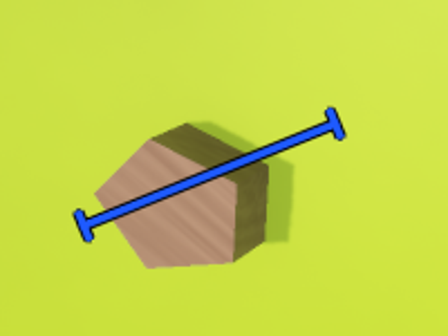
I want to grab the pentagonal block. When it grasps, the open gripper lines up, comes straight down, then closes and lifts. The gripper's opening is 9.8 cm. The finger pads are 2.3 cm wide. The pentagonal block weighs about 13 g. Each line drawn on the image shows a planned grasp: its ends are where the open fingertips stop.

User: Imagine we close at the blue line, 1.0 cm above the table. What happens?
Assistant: It's held firmly, and lifts cleanly.
